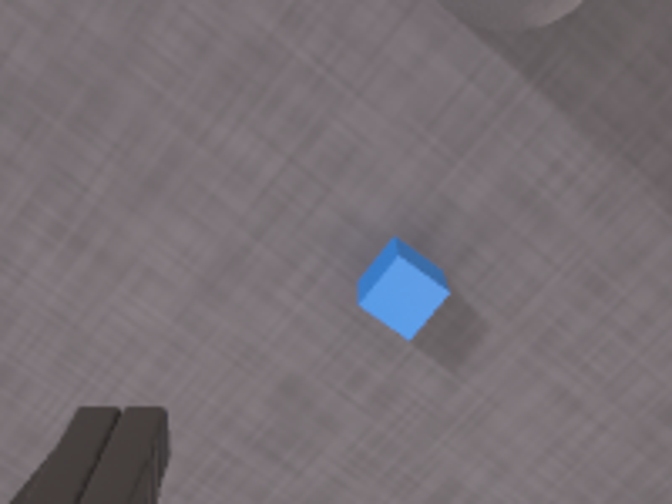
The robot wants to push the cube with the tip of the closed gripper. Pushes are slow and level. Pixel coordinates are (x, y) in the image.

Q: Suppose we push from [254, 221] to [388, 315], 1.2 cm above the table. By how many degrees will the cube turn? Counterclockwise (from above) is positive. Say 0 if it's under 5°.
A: 59
